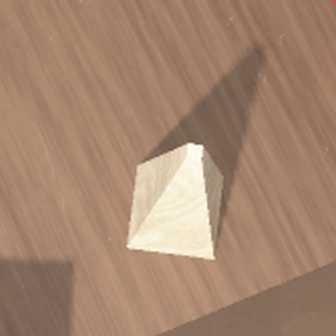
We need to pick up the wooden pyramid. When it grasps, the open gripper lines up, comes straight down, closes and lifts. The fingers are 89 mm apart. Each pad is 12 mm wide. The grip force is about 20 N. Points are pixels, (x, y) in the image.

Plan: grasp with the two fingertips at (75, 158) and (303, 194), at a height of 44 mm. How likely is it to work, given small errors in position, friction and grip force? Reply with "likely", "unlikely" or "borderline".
likely
